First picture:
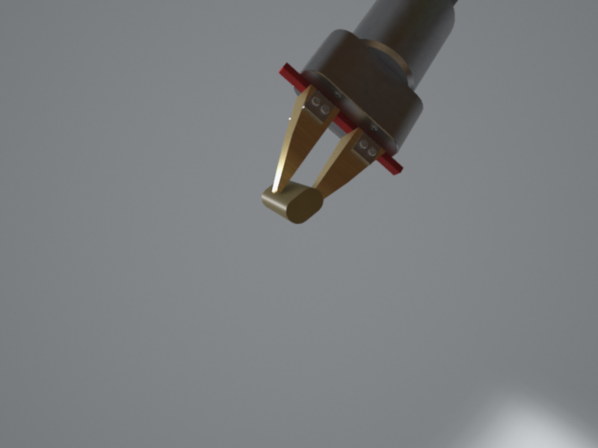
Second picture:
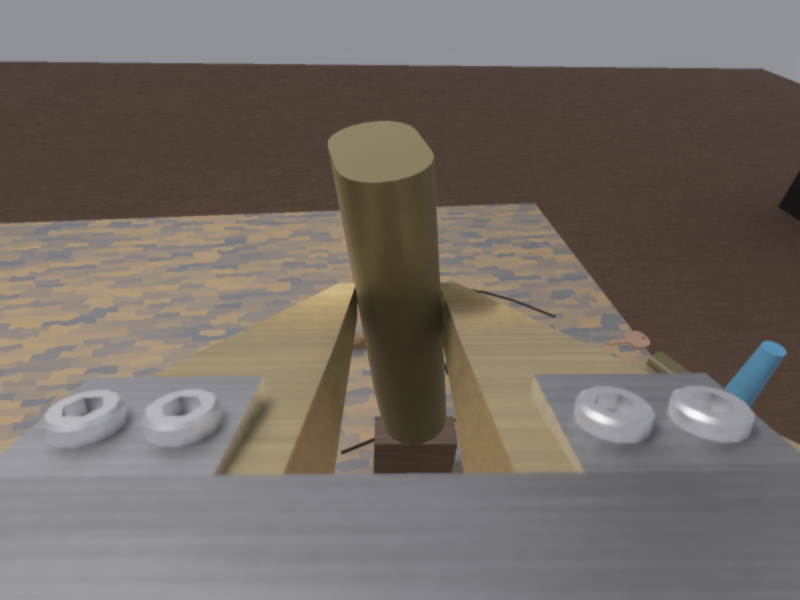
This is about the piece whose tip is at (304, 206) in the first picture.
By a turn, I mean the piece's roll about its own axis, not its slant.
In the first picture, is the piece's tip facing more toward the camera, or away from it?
Toward
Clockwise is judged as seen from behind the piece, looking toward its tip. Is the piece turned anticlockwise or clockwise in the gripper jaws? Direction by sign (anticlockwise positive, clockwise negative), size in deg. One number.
13
